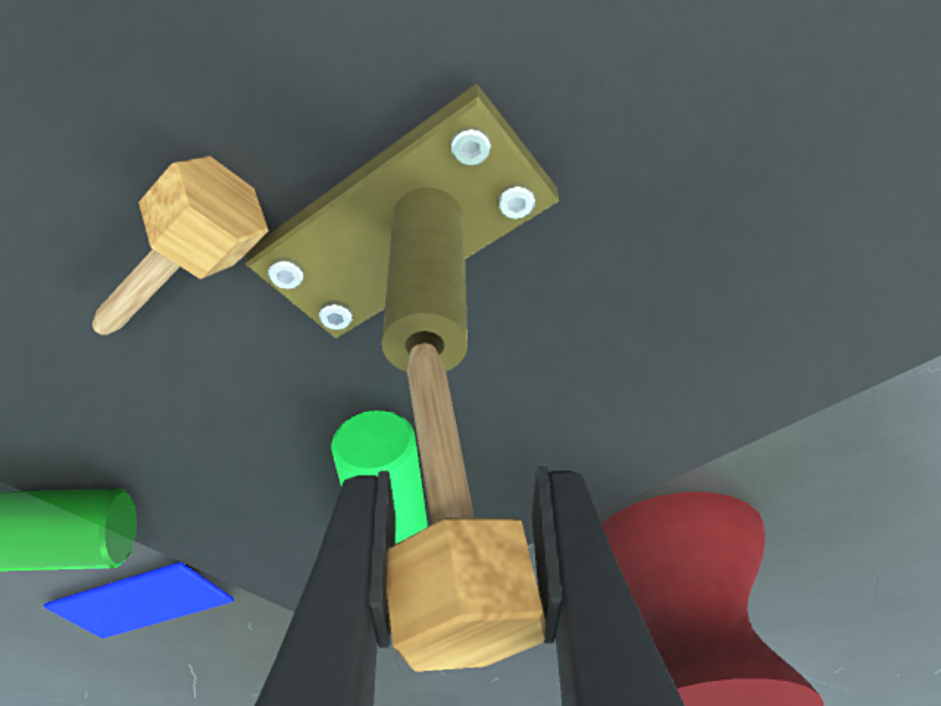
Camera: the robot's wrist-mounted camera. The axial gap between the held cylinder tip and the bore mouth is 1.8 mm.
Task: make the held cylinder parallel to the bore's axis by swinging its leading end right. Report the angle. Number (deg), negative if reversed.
9
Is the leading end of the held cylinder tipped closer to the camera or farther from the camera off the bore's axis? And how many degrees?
closer, 7 degrees
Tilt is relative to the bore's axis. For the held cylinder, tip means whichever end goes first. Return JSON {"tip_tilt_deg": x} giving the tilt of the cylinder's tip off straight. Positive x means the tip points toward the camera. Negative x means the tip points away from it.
{"tip_tilt_deg": 7}
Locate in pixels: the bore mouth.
(424, 345)
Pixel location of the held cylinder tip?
(422, 351)
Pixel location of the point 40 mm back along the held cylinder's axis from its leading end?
(472, 630)
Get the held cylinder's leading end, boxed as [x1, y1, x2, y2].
[410, 343, 435, 359]
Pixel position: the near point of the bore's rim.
(425, 331)
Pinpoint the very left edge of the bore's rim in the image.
(405, 344)
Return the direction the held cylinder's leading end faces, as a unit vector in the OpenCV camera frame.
[-0.18, -0.78, 0.60]
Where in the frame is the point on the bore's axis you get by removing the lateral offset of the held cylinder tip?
(424, 354)
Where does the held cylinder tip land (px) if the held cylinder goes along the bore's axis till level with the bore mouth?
(423, 342)
